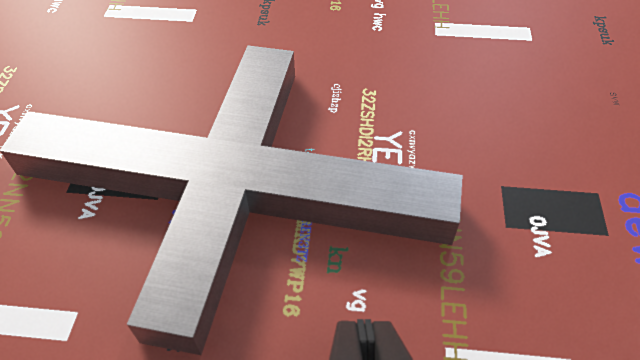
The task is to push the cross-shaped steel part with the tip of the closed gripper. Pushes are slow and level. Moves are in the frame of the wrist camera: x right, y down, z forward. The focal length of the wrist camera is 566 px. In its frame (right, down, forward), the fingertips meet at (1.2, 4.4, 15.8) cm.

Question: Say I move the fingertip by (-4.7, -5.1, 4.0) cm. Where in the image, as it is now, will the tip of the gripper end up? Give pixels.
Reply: (221, 160)

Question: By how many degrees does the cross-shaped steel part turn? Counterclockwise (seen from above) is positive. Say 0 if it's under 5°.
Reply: 0
